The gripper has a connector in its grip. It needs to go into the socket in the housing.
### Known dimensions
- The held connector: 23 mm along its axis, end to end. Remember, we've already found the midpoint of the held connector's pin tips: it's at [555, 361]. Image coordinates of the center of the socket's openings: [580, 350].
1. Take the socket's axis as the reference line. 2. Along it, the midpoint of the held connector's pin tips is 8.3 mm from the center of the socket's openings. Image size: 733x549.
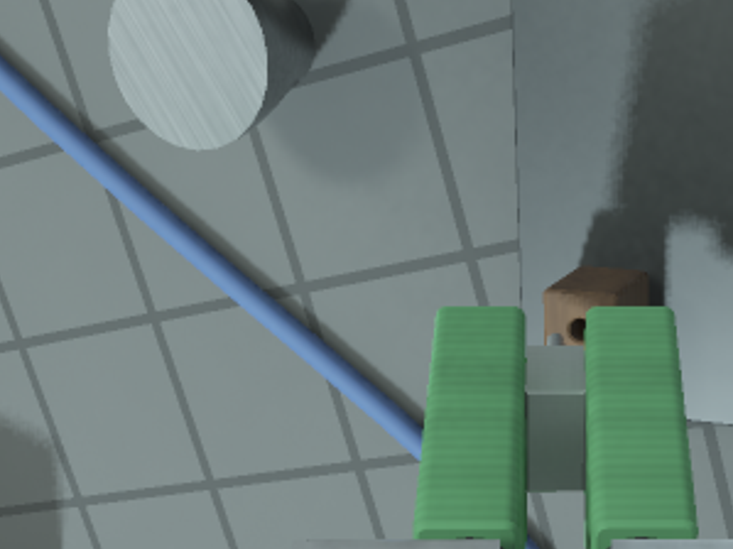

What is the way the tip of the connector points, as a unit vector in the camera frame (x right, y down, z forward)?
[-0.02, -0.40, 0.91]
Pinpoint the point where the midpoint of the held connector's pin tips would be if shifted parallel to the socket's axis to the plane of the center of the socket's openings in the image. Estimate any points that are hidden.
[580, 341]
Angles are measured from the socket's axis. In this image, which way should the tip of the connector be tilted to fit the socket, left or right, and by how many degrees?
Right, 21.4 degrees
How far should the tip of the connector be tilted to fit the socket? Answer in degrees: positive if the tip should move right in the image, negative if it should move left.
+21.4°
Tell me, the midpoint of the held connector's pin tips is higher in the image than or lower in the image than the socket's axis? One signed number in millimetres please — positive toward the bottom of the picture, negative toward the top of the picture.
-1.2
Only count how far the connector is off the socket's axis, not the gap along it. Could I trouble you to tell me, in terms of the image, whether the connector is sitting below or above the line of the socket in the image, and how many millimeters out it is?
Above, 1.2 mm
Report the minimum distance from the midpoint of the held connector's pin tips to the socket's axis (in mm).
1.2 mm
